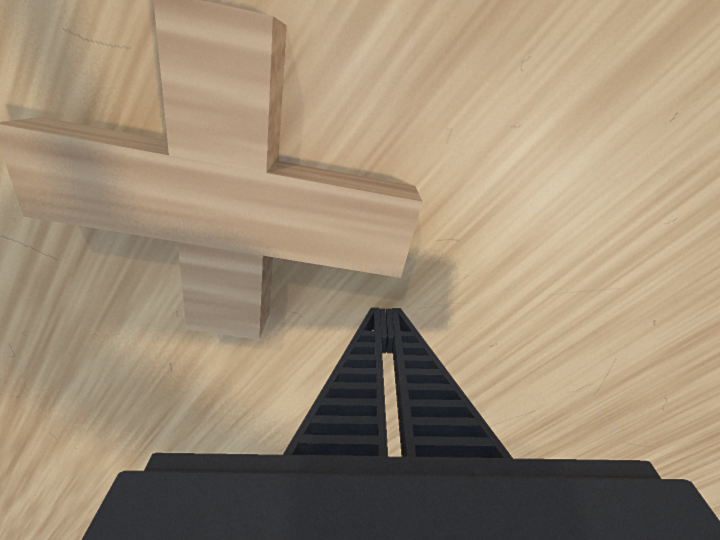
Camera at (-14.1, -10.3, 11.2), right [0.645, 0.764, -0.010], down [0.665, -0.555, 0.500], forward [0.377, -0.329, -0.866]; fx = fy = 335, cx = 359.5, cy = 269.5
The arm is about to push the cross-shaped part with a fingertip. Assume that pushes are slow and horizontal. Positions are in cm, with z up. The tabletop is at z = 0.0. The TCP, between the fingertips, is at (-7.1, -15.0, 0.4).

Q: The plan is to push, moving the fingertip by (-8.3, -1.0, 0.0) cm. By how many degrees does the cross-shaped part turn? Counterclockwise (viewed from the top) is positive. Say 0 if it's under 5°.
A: 0

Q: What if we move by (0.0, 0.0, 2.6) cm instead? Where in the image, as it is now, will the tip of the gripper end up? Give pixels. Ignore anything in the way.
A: (389, 365)

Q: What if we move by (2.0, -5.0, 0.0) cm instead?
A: (327, 395)

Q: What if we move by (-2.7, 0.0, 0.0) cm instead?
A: (340, 272)

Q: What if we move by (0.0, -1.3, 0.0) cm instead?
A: (360, 332)

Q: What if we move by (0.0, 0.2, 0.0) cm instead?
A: (388, 314)
